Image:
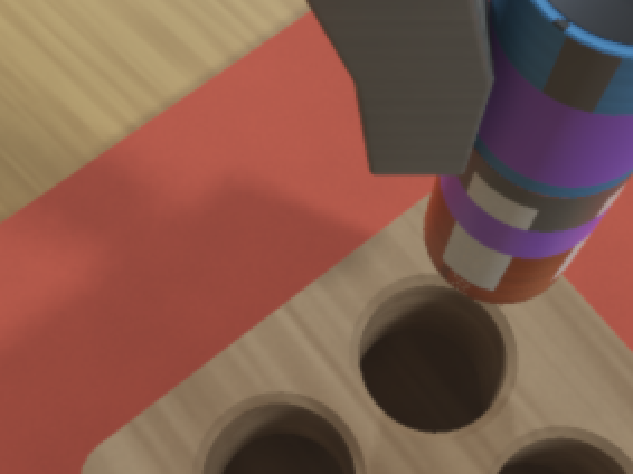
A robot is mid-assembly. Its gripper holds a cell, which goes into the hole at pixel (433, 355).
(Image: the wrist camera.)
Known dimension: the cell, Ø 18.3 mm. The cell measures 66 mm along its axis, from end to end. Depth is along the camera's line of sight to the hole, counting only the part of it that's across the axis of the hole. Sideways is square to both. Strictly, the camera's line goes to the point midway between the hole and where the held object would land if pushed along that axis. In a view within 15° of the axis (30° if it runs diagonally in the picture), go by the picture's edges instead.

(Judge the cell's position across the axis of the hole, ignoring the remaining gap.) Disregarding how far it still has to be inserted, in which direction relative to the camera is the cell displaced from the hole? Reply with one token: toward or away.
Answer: away
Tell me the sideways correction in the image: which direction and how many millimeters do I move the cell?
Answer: Left, 0.9 mm
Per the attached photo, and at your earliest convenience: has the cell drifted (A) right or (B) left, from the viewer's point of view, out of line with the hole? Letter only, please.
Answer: A
